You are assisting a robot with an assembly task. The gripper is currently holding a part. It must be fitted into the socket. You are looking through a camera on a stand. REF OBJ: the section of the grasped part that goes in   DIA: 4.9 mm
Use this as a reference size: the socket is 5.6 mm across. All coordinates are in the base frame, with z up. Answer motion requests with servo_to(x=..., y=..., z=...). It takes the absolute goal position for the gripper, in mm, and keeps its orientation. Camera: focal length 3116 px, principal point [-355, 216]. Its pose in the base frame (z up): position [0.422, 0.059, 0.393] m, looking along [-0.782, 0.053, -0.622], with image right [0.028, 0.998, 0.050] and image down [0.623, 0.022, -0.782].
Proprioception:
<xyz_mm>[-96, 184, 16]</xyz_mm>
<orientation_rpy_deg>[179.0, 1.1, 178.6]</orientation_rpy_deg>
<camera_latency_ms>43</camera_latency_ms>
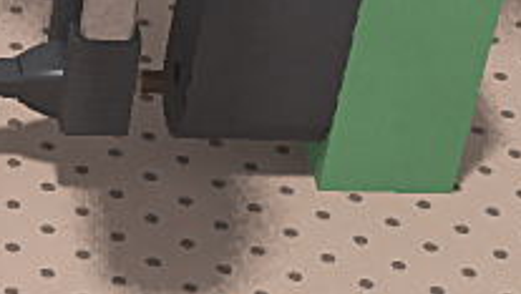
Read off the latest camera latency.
43 ms
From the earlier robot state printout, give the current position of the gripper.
[-96, 184, 16]
